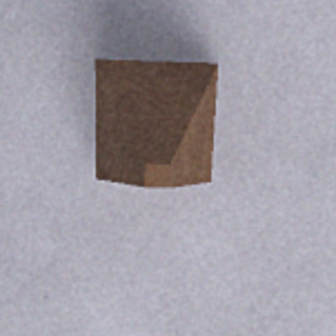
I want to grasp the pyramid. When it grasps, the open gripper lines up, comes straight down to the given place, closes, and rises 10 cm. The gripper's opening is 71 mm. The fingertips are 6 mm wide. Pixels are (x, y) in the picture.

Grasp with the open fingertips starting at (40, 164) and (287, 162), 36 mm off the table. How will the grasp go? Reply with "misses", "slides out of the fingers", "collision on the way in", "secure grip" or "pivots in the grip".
secure grip
